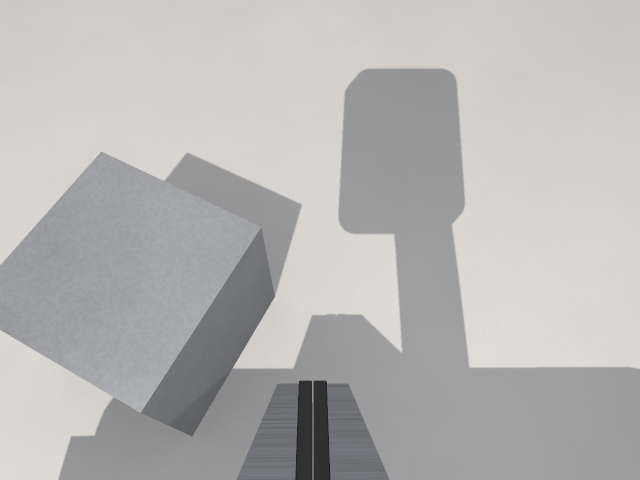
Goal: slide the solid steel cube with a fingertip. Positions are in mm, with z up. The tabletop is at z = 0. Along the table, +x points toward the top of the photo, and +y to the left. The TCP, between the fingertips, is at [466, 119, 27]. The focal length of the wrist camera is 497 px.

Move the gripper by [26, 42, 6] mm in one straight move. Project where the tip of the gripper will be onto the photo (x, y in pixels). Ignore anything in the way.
[90, 256]

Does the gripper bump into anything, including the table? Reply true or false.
true

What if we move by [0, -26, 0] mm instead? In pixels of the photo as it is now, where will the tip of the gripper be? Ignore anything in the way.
[458, 403]

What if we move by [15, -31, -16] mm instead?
[453, 345]

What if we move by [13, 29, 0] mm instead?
[161, 330]

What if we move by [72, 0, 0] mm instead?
[314, 97]

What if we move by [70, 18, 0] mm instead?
[242, 103]

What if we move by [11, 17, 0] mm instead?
[224, 342]
